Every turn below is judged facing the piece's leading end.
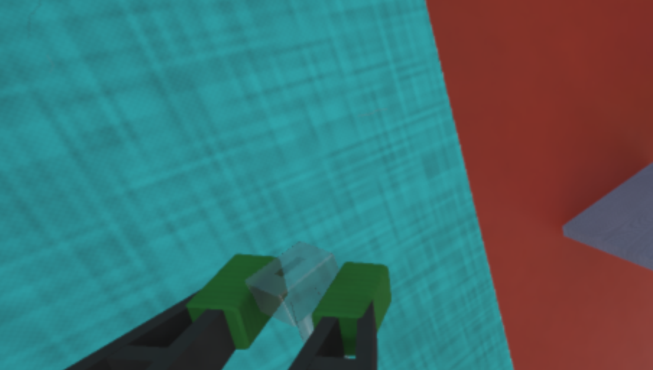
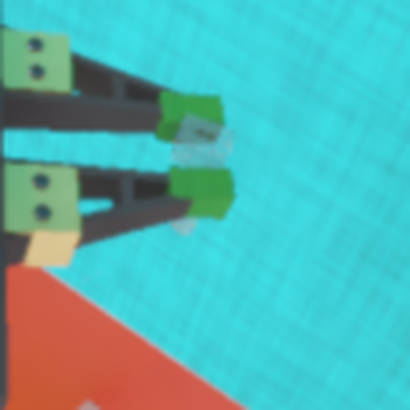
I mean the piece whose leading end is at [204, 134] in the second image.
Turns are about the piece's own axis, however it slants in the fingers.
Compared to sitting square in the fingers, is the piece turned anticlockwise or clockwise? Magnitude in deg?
clockwise, 25°
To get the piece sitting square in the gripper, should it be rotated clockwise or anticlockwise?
anticlockwise
